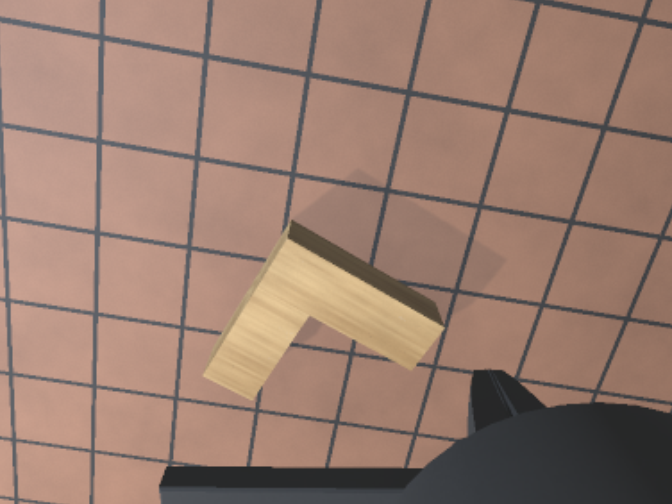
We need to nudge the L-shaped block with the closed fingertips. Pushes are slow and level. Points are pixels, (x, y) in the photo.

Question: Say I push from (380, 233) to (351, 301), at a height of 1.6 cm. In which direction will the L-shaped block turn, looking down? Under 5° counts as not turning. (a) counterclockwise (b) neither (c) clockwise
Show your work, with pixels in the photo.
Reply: In the photo, it goes mostly down.
The center of mass is at (313, 310).
The push's line passes right of the center of mass.
Pushing down, right of the center of mass, turns it clockwise.
Answer: c
